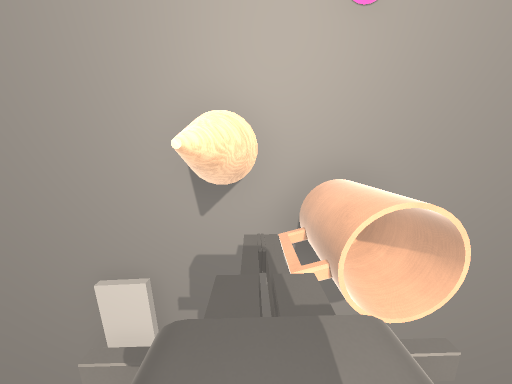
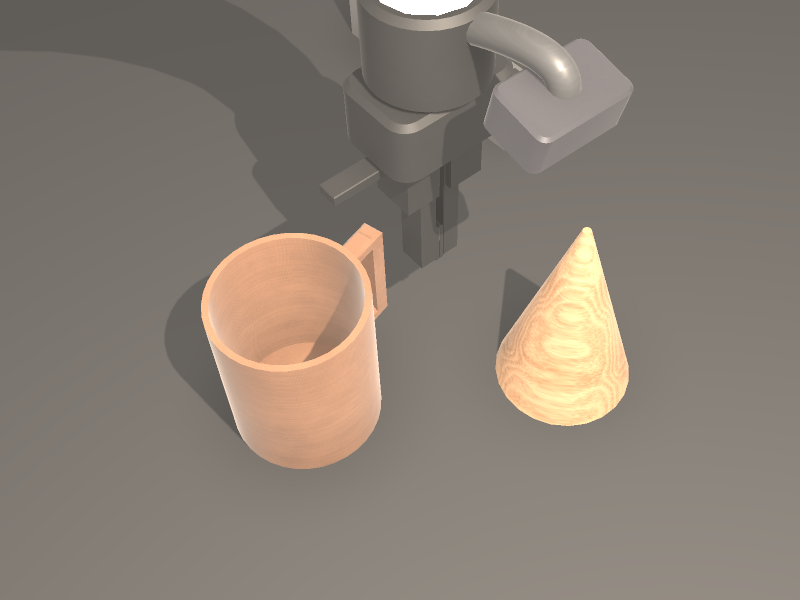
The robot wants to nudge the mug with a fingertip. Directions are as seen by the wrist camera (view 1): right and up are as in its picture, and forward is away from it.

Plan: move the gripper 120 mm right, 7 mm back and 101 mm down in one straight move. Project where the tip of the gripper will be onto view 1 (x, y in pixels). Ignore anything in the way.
(422, 380)

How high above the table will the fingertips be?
99 mm

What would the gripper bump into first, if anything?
The mug

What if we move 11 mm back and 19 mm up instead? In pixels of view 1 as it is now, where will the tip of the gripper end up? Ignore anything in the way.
(260, 221)

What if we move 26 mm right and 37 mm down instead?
(294, 290)

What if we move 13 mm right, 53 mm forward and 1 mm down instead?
(271, 230)

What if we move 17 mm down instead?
(260, 265)
